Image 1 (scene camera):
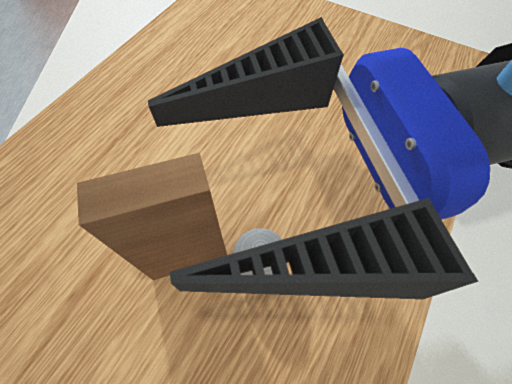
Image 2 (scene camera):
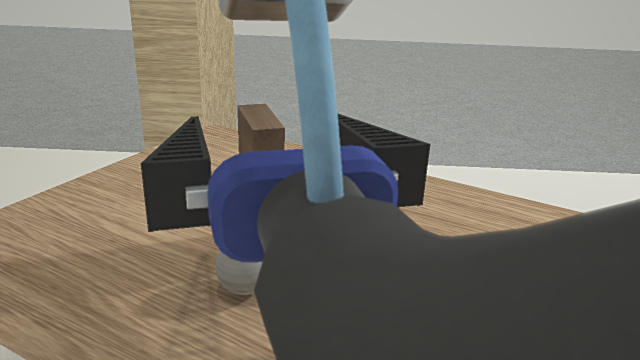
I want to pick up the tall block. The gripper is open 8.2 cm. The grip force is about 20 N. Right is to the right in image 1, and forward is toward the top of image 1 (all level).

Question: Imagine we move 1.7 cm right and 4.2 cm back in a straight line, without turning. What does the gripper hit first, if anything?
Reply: The tall block
